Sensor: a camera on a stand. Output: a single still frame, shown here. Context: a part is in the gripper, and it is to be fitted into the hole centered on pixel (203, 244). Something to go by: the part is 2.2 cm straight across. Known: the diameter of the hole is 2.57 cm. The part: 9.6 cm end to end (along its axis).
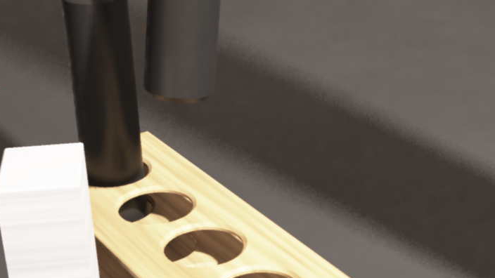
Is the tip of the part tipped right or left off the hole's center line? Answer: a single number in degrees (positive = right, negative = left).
-7

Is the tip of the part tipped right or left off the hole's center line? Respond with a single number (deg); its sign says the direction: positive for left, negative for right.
7

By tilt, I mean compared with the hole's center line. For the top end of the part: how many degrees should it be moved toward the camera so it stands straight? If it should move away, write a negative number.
+6°

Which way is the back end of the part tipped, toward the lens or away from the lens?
Away from the lens

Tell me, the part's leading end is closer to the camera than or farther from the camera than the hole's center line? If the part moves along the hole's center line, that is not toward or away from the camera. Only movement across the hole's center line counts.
farther

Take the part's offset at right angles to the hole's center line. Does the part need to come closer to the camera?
Yes.

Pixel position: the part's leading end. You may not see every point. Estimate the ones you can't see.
(178, 94)

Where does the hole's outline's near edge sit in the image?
(205, 265)

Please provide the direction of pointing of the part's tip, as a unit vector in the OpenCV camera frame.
[-0.10, 0.92, 0.37]

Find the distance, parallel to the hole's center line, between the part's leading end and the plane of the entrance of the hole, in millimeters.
44.2 mm

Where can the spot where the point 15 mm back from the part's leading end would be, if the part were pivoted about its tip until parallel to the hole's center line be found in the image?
(175, 49)

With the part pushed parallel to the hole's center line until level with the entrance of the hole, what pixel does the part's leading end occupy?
(187, 217)
